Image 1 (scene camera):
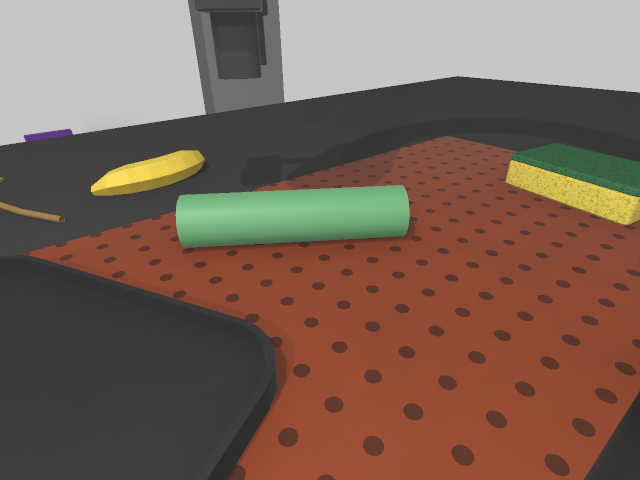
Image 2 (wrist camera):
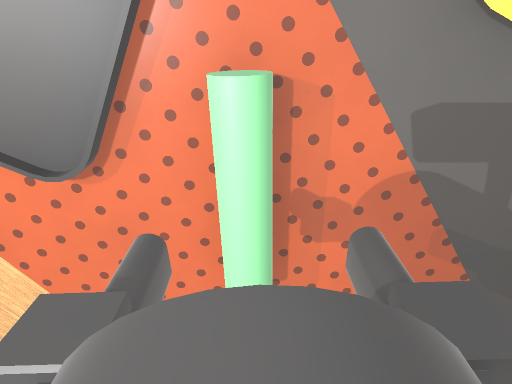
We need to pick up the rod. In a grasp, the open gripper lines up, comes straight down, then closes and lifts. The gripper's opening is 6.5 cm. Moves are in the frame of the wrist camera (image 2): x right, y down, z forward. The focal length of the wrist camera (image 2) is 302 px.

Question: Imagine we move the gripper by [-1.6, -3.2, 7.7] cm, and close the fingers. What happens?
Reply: It slips out as the fingers close.

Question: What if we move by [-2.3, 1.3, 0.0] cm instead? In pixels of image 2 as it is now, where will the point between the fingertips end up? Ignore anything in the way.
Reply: [194, 291]

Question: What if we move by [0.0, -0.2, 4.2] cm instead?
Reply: [257, 234]

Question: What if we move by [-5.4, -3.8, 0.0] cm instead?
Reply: [109, 152]

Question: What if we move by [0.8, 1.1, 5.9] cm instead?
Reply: [271, 253]
